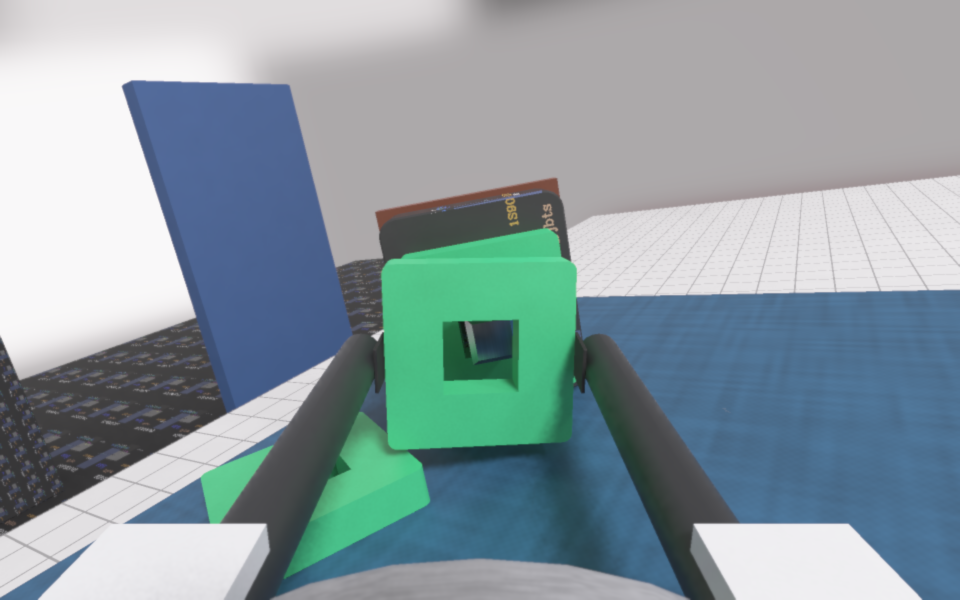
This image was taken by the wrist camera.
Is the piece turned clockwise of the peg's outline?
Yes.
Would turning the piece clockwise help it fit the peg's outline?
No.
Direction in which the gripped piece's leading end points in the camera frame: [-0.09, -0.19, 0.98]
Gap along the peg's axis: 2.9 mm
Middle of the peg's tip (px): (493, 339)
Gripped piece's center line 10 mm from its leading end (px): (480, 355)
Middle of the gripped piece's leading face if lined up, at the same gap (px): (494, 342)
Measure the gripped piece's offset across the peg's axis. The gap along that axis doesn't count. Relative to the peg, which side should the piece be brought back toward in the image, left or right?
Right
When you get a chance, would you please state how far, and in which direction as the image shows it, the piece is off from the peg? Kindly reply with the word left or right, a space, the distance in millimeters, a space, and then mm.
left 5.5 mm
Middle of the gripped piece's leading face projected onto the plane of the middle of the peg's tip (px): (477, 343)
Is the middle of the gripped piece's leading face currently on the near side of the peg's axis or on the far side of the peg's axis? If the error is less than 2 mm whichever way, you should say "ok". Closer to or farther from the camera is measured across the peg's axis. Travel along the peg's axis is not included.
ok
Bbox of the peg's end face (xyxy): [471, 317, 515, 360]
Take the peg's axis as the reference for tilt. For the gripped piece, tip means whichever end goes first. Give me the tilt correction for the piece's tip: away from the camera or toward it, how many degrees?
Toward the camera, 2°
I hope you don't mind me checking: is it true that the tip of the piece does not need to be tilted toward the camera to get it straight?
No
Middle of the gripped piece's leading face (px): (477, 346)
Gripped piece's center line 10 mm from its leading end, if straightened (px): (478, 357)
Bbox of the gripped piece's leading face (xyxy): [384, 256, 567, 432]
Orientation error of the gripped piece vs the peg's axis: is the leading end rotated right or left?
Left
